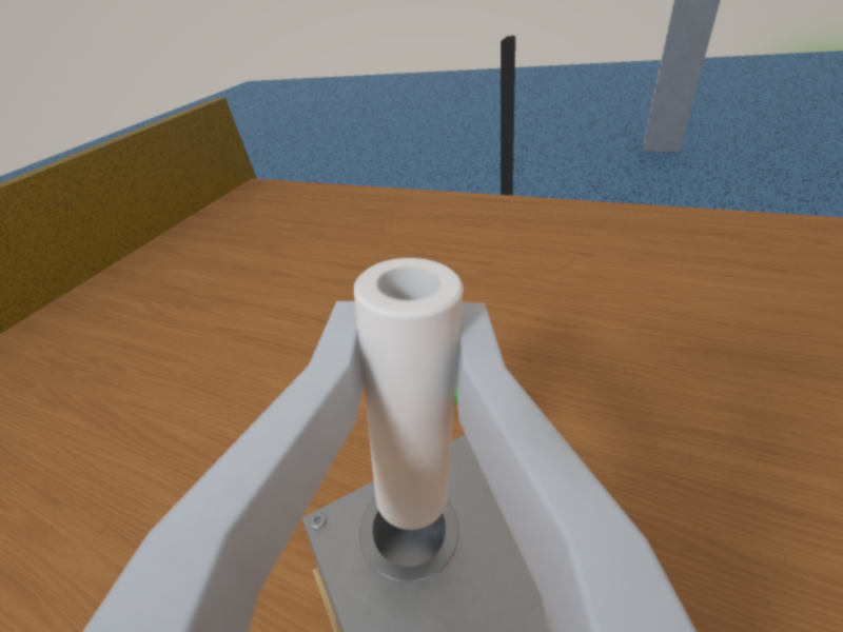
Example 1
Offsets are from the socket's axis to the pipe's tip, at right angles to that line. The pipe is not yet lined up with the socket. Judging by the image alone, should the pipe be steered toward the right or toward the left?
Toward the left
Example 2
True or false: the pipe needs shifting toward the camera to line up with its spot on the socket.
True
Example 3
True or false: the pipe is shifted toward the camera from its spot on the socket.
False
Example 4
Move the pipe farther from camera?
No
